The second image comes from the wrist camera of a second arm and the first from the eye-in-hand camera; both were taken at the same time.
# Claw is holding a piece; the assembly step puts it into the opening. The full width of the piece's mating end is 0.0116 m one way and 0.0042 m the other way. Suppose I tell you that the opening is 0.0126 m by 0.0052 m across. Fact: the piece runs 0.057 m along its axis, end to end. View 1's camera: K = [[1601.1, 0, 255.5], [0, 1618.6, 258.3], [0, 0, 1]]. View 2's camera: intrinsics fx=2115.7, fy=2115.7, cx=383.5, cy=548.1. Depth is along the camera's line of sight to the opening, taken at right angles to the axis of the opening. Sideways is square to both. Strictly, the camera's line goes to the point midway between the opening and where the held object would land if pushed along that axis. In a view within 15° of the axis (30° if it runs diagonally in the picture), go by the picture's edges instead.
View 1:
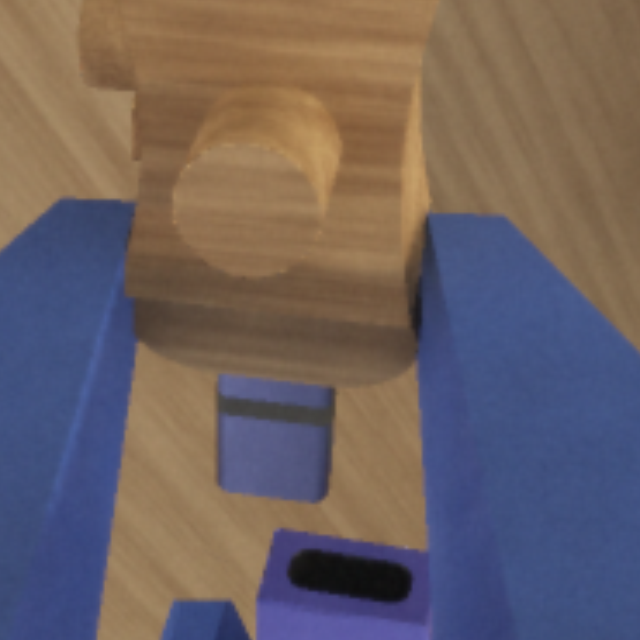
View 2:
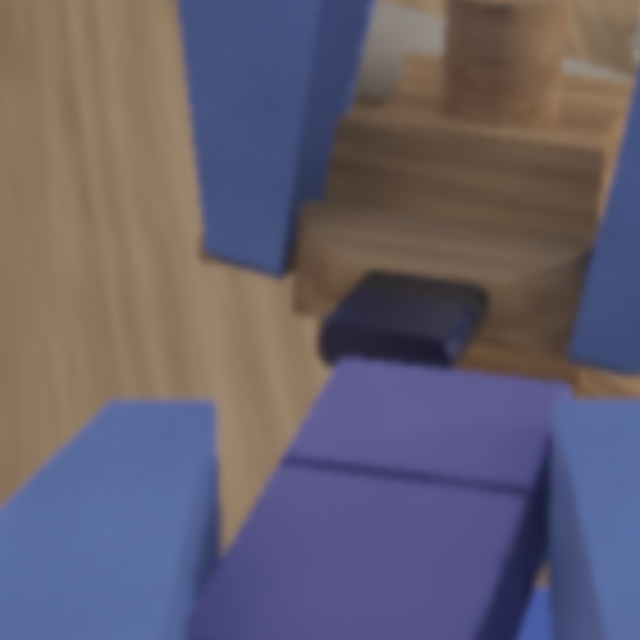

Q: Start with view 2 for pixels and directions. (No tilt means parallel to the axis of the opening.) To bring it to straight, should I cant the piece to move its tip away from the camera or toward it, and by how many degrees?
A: Tip away from the camera, 6.9°
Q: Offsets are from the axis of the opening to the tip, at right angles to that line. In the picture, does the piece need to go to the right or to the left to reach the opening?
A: It needs to go to the right.
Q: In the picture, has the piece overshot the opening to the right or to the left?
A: It has overshot to the left.
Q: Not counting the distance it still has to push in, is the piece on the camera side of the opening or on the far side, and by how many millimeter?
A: On the far side, 3.4 mm.
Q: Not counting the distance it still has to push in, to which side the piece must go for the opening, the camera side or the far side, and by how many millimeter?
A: To the camera side, 3.4 mm.
